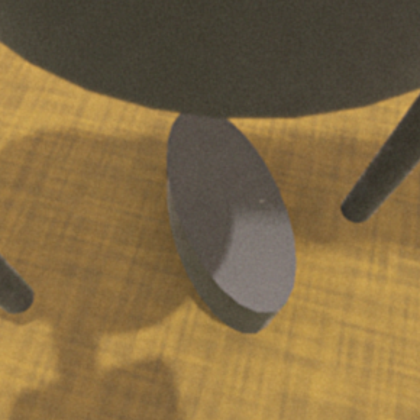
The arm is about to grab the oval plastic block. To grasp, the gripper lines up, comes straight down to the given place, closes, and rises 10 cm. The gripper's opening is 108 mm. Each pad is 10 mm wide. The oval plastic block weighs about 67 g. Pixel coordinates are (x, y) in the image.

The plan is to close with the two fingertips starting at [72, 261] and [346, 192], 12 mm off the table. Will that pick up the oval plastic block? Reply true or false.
true
